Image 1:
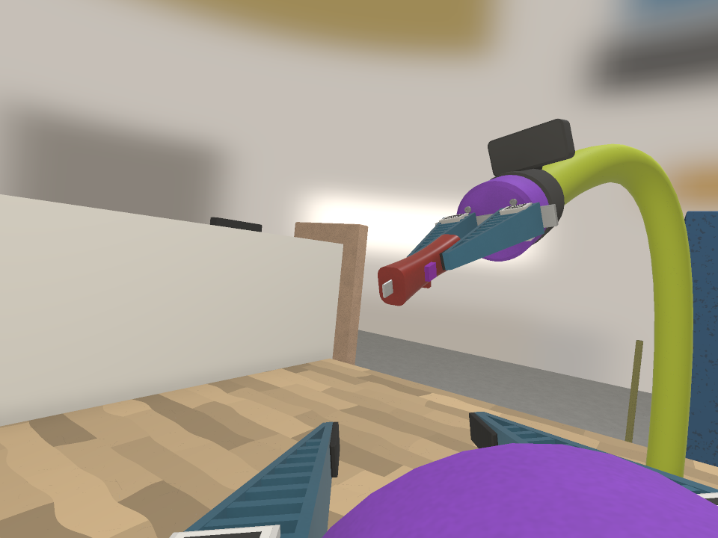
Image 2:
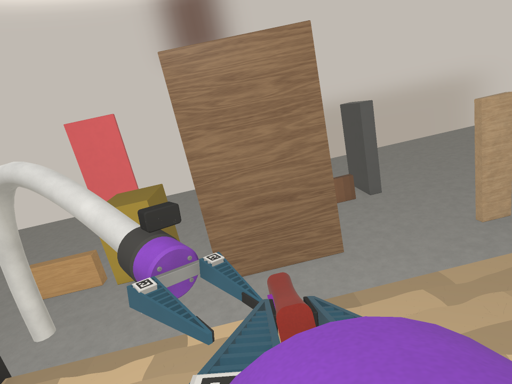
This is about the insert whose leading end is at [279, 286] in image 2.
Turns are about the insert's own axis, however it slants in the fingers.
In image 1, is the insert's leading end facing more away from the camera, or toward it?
Toward

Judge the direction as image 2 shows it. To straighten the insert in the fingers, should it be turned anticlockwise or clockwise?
Clockwise
